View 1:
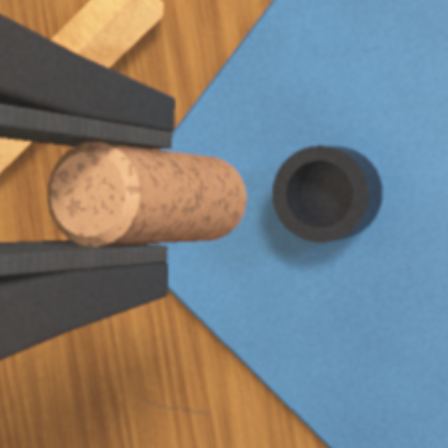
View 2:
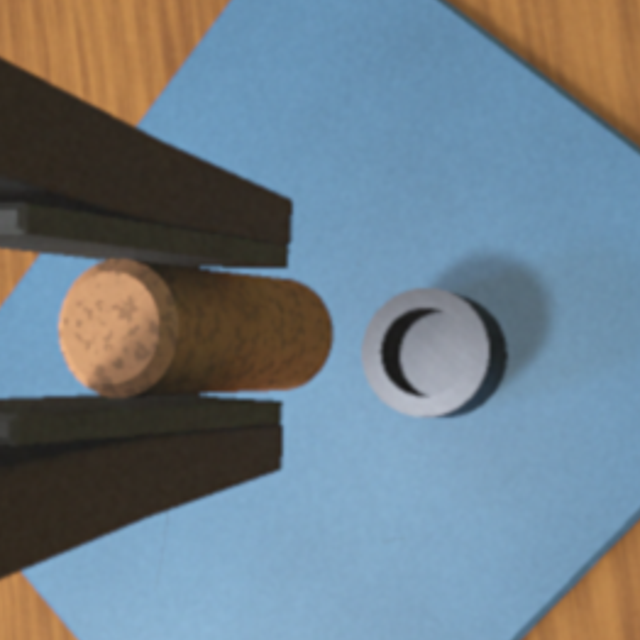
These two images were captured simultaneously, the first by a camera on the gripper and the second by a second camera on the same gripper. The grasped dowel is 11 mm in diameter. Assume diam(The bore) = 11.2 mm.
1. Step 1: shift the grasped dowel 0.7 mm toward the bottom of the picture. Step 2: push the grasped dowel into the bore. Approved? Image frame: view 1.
Not yet. Tilt the grasped dowel's tail end 3° toward the bottom of the picture, pivoting on its leading end. Then make that move, and guide it straight in.
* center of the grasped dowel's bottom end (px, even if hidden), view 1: [208, 198]
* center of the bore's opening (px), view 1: [319, 194]
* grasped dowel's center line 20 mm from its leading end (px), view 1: [142, 196]
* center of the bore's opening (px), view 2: [423, 352]
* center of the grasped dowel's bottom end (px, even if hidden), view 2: [285, 334]
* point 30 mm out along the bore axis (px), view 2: [336, 337]
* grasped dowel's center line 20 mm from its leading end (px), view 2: [189, 330]
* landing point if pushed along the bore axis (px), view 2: [426, 357]
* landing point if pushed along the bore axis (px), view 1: [316, 190]
